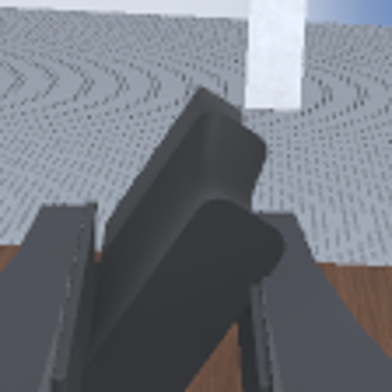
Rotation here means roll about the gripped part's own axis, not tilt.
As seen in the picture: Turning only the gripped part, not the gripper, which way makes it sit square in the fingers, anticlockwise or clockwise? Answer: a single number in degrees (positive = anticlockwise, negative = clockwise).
31
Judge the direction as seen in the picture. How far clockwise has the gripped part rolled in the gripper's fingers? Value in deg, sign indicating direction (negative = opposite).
31
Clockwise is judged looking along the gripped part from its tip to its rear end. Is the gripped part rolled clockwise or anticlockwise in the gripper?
Anticlockwise
